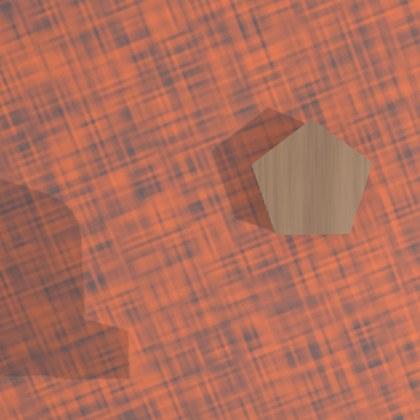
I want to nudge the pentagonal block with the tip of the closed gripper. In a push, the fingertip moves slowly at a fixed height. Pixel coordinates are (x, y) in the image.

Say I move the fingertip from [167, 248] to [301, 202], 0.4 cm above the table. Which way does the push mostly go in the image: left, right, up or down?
right

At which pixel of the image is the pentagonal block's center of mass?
[310, 183]

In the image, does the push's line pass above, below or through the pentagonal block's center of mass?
Below it

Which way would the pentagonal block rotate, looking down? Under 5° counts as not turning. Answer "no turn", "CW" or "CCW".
CCW
